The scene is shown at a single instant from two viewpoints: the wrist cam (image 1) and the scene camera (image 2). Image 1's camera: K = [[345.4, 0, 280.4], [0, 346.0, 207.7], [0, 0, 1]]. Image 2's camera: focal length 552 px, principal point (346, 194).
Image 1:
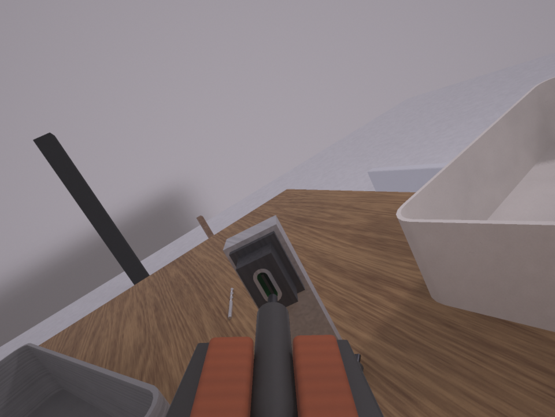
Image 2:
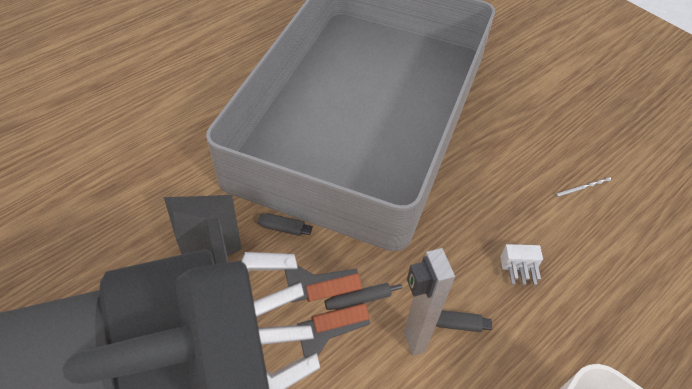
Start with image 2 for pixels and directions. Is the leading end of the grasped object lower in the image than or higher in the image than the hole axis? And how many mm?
Lower, 1.3 mm
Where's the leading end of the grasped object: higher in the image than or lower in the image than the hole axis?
Lower
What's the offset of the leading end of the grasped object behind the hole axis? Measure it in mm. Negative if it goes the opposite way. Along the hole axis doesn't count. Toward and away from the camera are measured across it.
3.1
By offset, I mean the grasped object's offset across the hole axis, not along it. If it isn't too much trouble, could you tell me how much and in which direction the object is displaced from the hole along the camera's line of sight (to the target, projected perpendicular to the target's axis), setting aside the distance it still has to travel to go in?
3.1 mm away from the camera
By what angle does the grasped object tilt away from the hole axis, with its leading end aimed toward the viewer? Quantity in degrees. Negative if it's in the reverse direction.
0
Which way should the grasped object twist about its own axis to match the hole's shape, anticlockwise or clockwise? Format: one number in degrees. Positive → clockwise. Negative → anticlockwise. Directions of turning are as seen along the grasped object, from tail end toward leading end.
-27
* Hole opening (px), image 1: (267, 285)
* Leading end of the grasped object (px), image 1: (272, 307)
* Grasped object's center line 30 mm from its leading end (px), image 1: (273, 400)
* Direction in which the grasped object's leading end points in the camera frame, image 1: [-0.03, -0.27, 0.96]
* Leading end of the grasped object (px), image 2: (400, 286)
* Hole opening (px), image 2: (411, 281)
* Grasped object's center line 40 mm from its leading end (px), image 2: (329, 304)
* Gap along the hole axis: 6.1 mm
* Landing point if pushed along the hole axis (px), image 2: (411, 283)
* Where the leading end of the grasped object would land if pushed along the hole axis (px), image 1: (272, 295)
